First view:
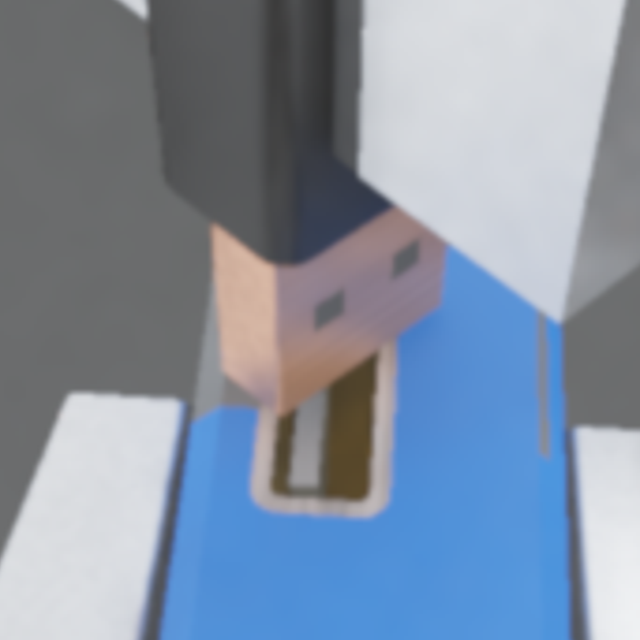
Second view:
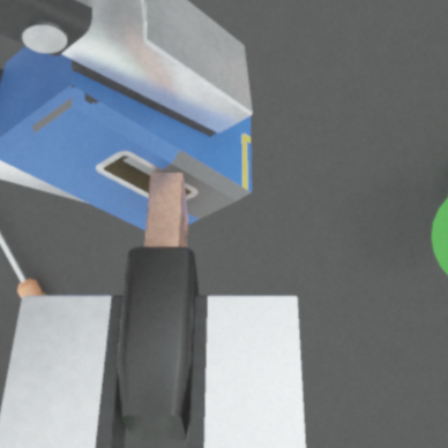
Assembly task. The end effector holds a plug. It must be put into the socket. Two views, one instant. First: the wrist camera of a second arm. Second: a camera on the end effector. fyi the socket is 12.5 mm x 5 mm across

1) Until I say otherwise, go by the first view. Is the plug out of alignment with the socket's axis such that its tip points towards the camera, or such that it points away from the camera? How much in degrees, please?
0°

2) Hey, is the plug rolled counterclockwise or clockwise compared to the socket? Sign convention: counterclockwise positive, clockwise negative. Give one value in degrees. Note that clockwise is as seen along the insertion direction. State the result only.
-43

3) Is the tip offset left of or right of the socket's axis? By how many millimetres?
0.3 mm right

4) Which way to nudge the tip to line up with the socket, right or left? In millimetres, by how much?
0.3 mm left

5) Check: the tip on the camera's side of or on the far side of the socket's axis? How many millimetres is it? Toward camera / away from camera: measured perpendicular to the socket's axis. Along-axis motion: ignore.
4.3 mm to the far side
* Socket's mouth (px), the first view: (327, 403)
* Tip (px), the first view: (335, 337)
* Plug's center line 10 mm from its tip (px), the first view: (337, 193)
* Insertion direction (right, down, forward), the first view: [-0.11, 0.54, 0.84]
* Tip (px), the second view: (170, 195)
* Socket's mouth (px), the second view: (148, 180)
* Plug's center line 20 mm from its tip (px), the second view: (161, 328)
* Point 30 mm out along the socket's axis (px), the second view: (129, 398)
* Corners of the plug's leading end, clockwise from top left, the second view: (150, 171), (183, 171), (188, 216), (158, 216)
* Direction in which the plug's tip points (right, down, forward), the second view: [0.00, -0.83, 0.56]
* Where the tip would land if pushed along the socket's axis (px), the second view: (170, 193)
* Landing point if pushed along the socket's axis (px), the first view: (334, 342)
